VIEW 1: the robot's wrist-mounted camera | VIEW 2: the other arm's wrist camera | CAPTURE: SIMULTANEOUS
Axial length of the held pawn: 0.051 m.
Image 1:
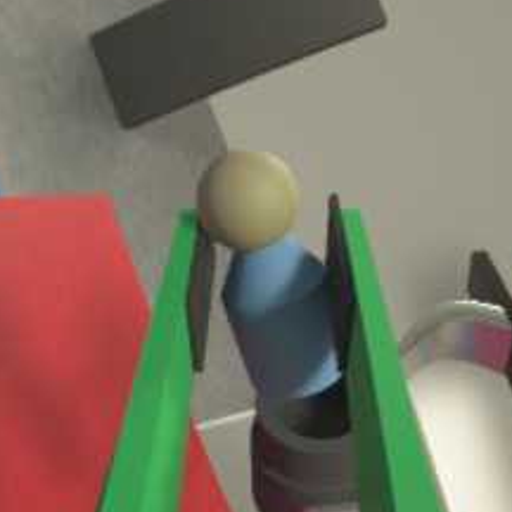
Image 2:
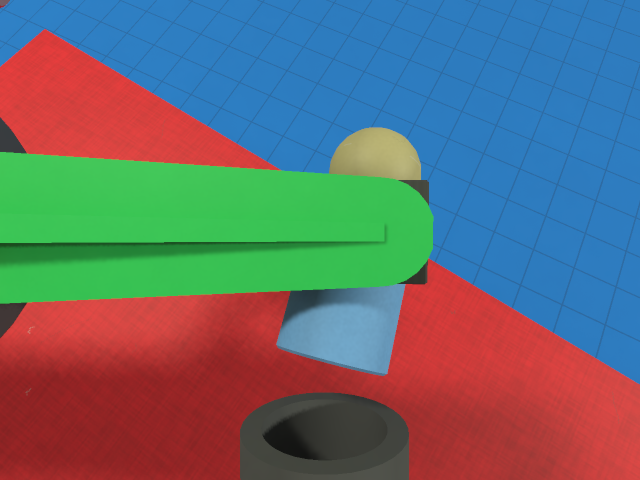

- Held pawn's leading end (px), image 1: (299, 368)
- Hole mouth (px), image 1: (321, 399)
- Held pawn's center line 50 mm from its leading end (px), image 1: (233, 157)
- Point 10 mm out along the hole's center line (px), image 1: (324, 371)
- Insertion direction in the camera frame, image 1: [0.02, 0.85, 0.53]
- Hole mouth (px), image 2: (324, 425)
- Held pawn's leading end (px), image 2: (330, 361)
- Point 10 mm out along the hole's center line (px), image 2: (324, 371)
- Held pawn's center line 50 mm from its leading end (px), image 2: (383, 138)
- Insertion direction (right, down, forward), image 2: [0.00, 1.00, 0.02]
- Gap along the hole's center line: 10 mm
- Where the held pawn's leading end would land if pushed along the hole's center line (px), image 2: (330, 412)
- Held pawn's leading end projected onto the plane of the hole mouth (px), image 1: (298, 396)
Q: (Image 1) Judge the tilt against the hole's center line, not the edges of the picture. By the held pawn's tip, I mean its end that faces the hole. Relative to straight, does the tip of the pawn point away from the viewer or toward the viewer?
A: toward
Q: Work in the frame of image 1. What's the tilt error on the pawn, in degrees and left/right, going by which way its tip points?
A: 17° right
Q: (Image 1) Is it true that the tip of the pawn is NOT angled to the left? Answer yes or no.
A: yes
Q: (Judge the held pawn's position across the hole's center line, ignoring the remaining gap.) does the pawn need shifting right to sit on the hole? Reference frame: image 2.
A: no
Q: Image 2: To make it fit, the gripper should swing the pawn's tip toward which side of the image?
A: Right
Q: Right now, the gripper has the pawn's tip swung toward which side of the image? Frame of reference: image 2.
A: Left
